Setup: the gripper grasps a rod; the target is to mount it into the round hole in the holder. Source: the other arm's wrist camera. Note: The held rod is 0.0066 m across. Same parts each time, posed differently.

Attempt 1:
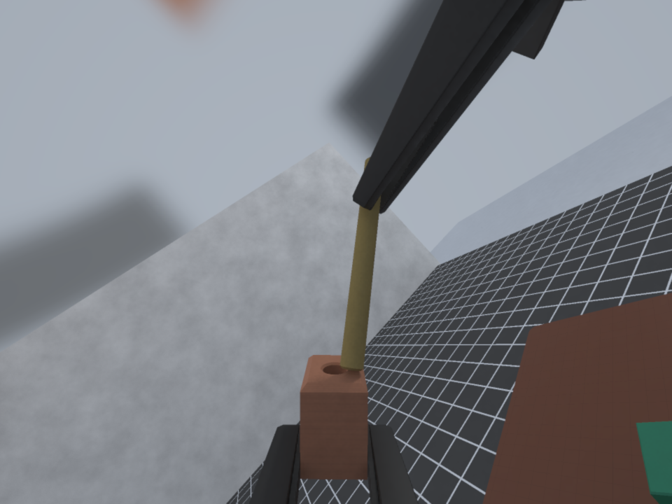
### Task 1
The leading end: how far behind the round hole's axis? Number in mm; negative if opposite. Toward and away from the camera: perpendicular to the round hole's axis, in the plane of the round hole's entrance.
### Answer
-3.1
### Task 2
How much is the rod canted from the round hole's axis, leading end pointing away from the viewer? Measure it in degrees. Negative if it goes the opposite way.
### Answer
-19.5
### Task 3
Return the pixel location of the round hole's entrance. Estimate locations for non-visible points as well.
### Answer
[334, 368]

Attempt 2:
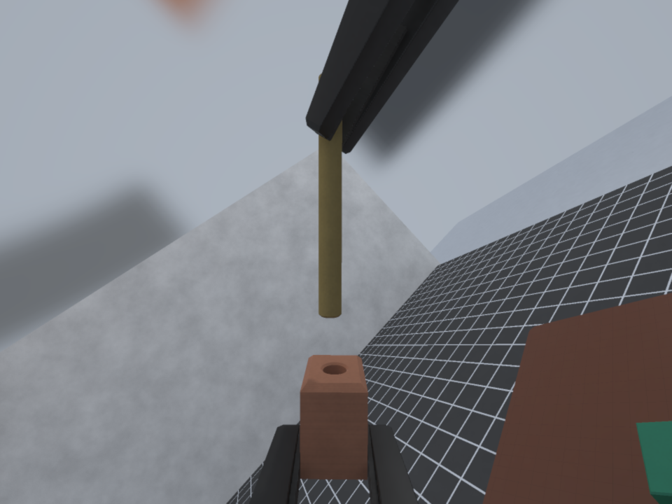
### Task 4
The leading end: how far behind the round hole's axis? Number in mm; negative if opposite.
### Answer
0.5
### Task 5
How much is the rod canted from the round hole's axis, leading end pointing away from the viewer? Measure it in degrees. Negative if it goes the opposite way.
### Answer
0.0
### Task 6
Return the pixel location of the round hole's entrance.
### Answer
[334, 368]
